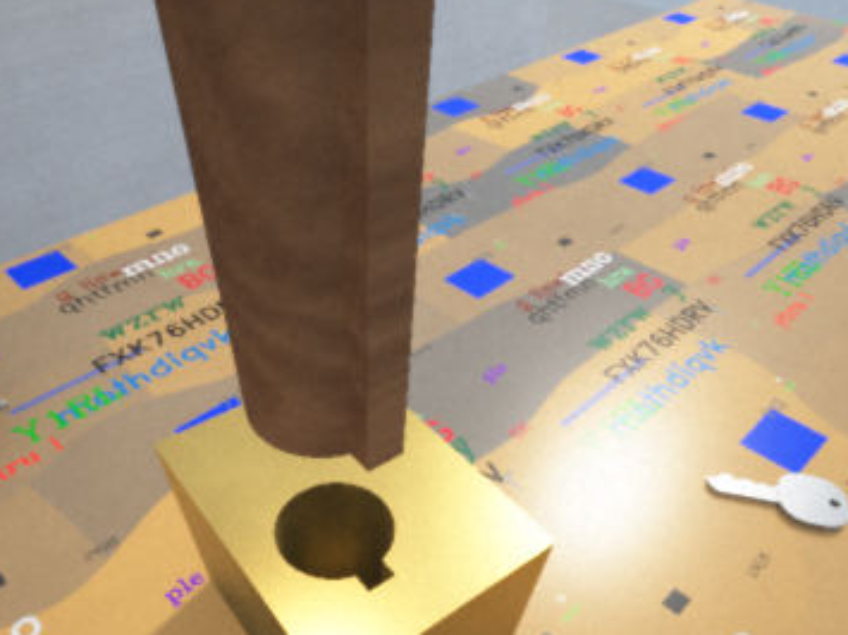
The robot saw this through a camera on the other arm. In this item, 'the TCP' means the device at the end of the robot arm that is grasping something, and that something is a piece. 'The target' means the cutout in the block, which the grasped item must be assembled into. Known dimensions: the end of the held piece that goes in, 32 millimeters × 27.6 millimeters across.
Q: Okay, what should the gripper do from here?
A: It's lined up and straight, so slide it straight in.

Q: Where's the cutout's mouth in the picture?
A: (334, 528)

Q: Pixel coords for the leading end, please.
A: (324, 401)

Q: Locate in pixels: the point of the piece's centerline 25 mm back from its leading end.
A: (313, 264)

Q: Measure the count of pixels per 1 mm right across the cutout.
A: 4.4

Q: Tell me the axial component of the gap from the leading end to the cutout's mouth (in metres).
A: 0.0376 m

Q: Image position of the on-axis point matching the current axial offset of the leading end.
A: (324, 401)

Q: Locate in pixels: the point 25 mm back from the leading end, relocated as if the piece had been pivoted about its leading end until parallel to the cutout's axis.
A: (313, 264)

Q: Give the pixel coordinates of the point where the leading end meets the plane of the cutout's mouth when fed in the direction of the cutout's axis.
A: (334, 528)
